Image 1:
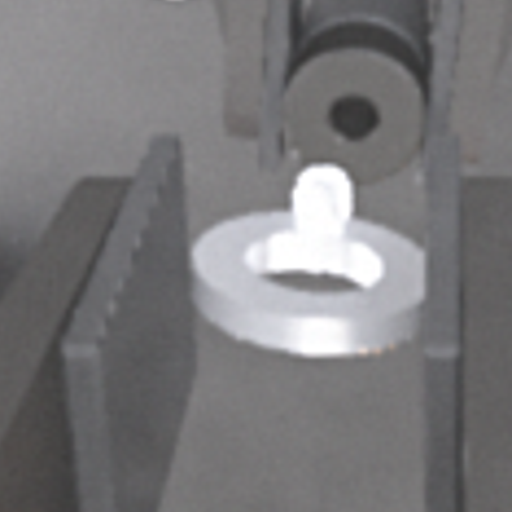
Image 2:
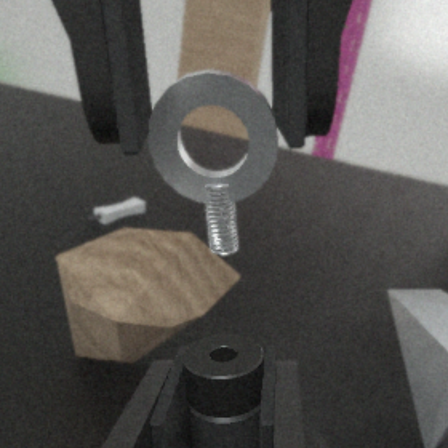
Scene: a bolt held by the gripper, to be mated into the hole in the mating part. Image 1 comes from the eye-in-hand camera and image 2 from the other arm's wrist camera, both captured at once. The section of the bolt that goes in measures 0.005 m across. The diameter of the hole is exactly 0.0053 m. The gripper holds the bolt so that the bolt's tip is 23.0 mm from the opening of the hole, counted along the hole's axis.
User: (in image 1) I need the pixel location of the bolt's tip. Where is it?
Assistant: (323, 190)

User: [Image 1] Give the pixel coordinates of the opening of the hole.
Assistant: (353, 119)

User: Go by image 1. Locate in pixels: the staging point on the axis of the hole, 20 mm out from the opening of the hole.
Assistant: (341, 204)

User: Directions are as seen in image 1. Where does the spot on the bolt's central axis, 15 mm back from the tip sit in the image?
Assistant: (315, 261)

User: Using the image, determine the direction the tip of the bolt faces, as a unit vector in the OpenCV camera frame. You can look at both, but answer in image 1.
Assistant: [0.01, -0.27, 0.96]

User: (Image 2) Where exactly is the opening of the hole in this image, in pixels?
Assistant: (223, 353)

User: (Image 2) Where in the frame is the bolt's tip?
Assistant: (224, 249)

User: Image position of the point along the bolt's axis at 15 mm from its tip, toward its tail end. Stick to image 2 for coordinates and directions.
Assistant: (216, 162)

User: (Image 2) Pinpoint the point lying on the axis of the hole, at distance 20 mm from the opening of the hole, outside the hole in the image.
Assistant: (217, 258)

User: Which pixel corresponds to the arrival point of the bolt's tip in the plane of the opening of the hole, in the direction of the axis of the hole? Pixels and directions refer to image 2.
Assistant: (230, 361)

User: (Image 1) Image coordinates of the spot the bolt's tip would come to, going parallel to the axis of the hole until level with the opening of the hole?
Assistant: (340, 94)

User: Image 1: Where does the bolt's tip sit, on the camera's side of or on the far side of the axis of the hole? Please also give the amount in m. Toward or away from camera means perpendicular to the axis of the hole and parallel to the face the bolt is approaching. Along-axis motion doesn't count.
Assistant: 0.0025 m to the camera's side

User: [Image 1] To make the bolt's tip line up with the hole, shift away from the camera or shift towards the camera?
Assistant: away

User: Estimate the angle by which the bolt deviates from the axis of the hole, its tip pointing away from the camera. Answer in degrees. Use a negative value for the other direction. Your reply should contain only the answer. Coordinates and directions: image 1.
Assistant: 4

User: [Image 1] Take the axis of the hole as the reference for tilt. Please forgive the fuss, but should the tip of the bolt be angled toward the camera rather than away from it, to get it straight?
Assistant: Yes

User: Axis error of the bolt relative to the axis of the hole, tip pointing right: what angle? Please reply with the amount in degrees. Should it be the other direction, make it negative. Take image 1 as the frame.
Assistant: -1
